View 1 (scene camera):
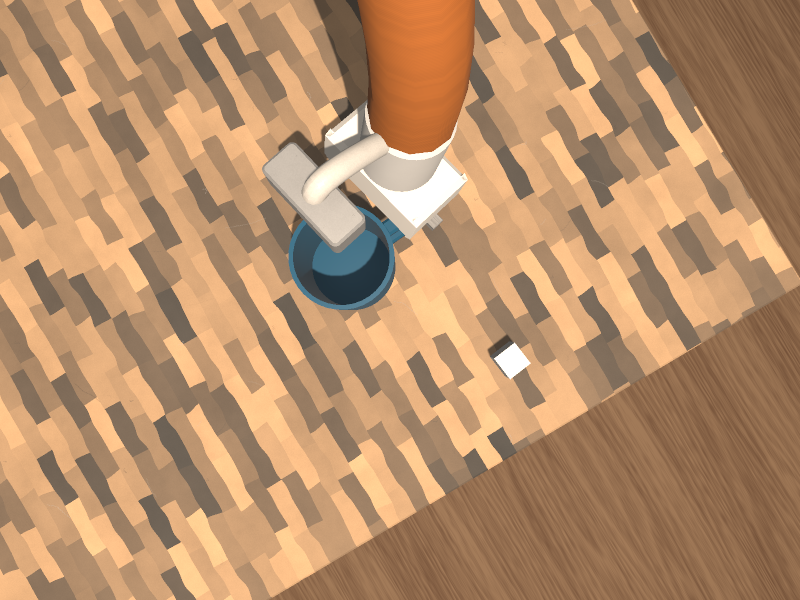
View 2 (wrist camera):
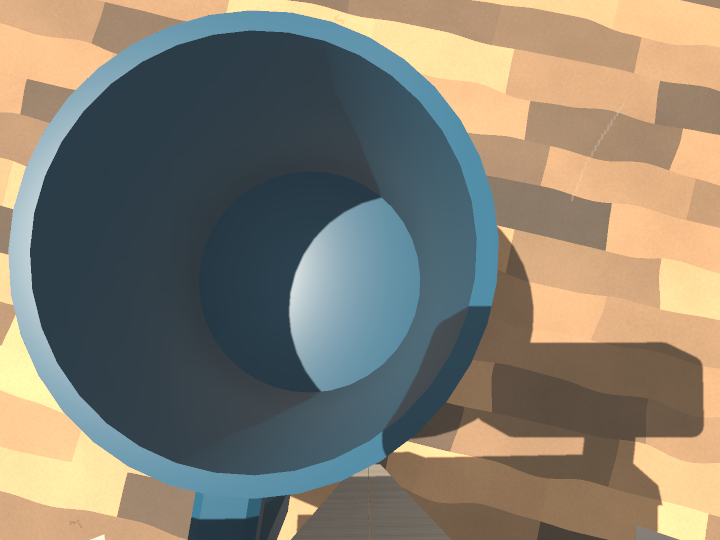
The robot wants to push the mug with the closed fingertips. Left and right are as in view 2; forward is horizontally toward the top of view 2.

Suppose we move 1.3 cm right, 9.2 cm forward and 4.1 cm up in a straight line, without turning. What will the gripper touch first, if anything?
The mug
